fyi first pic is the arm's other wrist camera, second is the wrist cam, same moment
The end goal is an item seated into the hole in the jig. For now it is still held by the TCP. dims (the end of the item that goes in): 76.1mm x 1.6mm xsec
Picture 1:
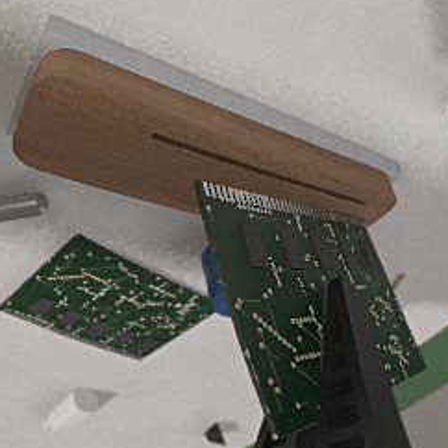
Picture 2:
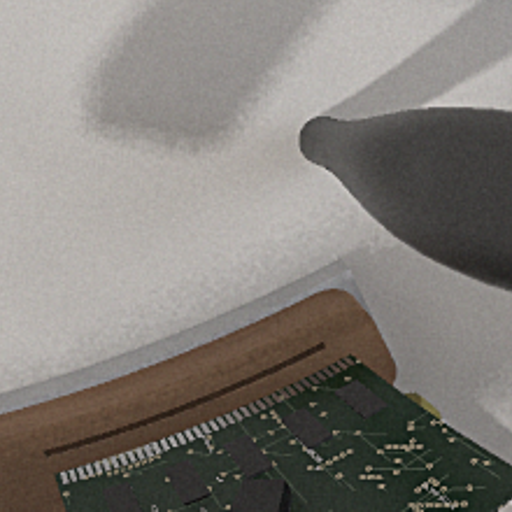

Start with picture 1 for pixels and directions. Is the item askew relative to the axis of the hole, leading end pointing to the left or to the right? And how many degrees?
5° left
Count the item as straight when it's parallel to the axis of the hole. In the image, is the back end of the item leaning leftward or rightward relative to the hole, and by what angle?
Rightward, 5°
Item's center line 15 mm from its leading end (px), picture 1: (313, 251)
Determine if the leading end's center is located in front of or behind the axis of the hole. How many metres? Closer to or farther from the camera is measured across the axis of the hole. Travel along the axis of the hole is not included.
0.004 m behind
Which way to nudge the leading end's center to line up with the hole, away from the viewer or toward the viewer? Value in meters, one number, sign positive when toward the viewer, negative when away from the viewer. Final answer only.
0.004
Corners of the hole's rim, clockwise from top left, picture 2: (46, 450), (319, 344), (322, 350), (51, 456)
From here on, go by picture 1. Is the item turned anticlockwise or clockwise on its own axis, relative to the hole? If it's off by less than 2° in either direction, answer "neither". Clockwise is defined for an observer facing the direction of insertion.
Clockwise
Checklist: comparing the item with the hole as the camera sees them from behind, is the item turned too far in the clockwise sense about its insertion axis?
Yes
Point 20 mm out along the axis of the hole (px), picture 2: (196, 466)
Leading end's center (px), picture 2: (210, 422)
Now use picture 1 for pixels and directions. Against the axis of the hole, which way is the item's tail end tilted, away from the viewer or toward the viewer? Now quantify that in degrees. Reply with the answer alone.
11° away
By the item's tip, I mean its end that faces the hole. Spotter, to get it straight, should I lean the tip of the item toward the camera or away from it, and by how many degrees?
Away from the camera, 11°
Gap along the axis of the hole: 0.008 m
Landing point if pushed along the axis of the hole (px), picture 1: (289, 182)
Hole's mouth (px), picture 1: (274, 176)
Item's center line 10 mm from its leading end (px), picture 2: (229, 448)
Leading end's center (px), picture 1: (295, 203)
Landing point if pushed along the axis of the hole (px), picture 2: (204, 401)
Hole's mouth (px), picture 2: (181, 409)
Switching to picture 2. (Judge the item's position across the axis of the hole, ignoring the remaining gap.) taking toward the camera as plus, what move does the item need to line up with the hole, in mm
-1 mm
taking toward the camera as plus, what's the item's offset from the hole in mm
+1 mm
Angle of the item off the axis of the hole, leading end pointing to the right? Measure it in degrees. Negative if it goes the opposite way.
-12
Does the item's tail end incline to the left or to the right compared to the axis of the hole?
Right
